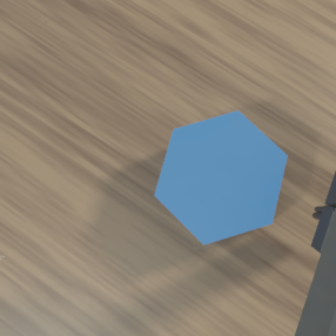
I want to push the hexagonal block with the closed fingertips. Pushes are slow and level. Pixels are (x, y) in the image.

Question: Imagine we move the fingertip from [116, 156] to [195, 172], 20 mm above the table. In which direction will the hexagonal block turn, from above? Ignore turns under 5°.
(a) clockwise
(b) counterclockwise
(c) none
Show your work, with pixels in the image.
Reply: In the image, it goes mostly right.
The center of mass is at [224, 177].
The push's line passes through the center of mass.
Pushing right, through the center of mass, slides it with almost no turn.
Answer: c
